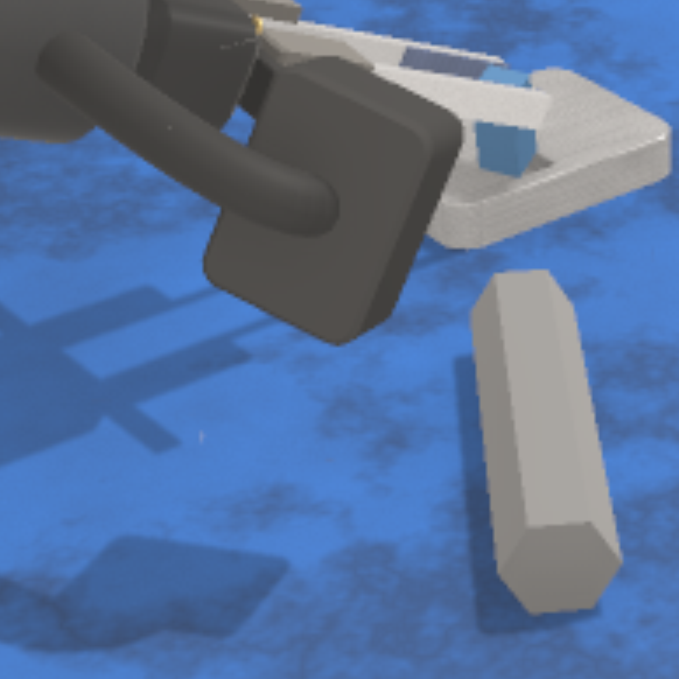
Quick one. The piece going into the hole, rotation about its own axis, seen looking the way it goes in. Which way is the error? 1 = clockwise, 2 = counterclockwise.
2
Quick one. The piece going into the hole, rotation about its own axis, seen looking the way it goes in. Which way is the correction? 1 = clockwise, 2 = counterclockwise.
1
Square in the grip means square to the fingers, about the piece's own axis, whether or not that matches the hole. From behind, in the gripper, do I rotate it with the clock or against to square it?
with
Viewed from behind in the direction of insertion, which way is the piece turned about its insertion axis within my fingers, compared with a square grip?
Anticlockwise
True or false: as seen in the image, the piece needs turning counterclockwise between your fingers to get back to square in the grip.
False
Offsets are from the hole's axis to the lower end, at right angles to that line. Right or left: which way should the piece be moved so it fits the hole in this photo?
right
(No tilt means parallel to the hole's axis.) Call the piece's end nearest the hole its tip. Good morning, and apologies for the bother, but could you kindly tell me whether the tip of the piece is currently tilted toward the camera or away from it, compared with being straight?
Away
